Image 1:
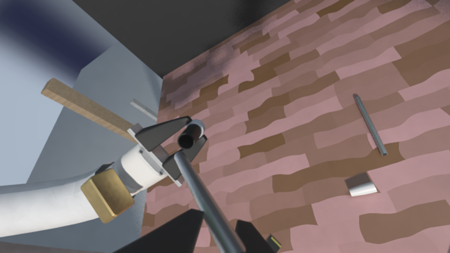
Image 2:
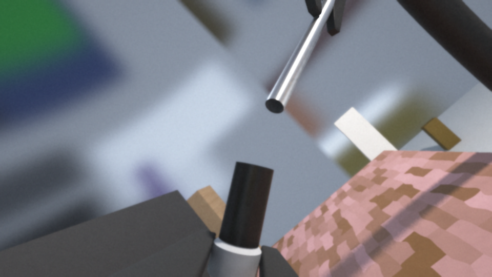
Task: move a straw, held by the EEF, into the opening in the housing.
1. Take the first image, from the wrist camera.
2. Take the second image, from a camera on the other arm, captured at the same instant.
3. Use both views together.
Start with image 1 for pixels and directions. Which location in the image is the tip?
(179, 156)
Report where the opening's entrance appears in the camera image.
(186, 141)
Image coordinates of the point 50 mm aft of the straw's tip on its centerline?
(195, 183)
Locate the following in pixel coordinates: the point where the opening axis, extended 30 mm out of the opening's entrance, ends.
(175, 155)
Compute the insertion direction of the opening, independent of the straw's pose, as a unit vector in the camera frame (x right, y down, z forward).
[0.10, -0.30, 0.95]
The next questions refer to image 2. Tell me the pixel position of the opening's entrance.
(254, 166)
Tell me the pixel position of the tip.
(274, 106)
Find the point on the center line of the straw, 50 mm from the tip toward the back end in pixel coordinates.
(304, 48)
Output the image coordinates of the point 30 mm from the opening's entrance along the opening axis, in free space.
(268, 100)
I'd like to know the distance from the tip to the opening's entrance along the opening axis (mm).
28.2 mm
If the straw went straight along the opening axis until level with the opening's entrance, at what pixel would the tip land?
(261, 167)
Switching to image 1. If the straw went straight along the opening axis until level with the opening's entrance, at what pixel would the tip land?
(188, 143)
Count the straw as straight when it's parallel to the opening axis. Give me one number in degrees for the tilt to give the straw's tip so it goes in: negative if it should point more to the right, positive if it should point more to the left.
-28°
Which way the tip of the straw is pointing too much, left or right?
It points too much to the left.
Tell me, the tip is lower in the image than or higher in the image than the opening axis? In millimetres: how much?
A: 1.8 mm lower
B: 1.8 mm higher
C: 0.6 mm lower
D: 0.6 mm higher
A
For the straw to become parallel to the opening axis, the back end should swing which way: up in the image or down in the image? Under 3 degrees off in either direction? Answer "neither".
down
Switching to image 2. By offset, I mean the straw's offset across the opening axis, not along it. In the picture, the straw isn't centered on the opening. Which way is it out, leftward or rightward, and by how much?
Rightward, 2.9 mm
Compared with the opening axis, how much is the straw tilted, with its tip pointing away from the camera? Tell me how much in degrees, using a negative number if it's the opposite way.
-26
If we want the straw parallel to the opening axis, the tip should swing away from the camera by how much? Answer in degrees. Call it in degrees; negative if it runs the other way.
26
